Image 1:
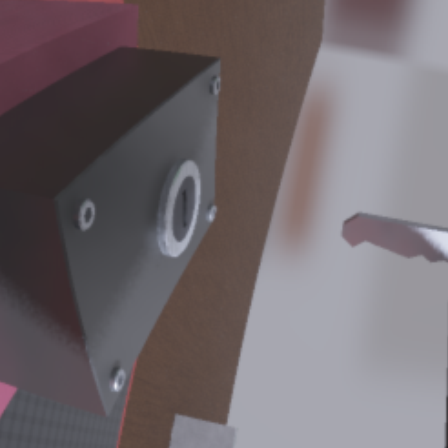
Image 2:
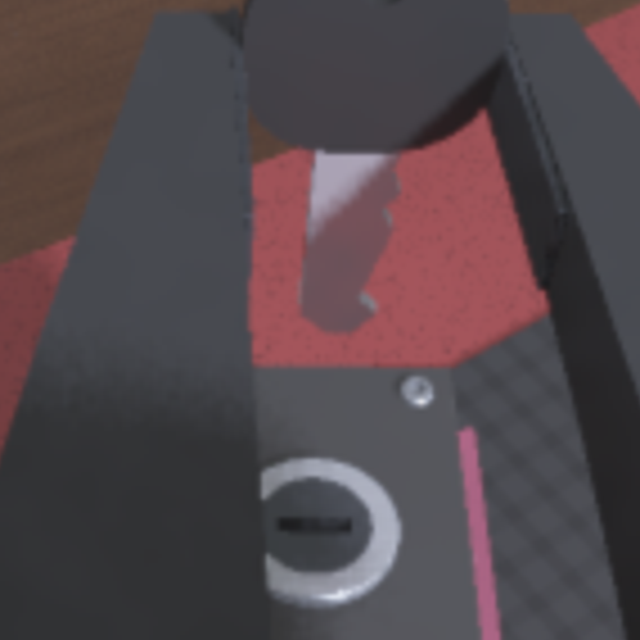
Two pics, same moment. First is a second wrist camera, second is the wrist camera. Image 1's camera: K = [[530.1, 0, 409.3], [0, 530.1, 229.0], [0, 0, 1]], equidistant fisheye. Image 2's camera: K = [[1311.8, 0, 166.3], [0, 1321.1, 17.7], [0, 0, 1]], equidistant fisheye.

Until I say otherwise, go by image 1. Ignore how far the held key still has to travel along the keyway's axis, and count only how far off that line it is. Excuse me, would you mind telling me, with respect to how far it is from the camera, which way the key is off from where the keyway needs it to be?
Too far from the camera

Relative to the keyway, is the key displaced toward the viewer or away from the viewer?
Away from the viewer

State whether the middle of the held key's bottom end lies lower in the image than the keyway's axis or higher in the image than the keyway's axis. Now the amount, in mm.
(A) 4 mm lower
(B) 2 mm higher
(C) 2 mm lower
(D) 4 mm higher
B

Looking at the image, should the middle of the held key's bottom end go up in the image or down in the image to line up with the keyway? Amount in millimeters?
Down, 2 mm
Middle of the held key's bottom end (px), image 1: (342, 228)
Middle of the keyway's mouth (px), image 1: (184, 208)
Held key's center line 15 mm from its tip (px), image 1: (409, 240)
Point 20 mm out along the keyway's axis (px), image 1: (270, 224)
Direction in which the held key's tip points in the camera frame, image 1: [-0.98, -0.18, -0.10]
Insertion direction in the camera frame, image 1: [-0.98, -0.17, -0.10]
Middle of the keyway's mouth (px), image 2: (314, 525)
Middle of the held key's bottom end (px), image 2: (338, 326)
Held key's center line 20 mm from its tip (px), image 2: (355, 194)
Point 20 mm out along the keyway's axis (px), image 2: (329, 433)
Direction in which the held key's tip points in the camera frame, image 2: [0.00, 0.81, 0.59]
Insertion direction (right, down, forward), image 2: [0.00, 0.81, 0.59]
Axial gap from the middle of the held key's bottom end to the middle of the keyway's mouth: 36 mm
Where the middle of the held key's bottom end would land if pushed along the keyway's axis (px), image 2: (312, 505)
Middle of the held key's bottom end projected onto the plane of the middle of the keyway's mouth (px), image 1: (189, 200)
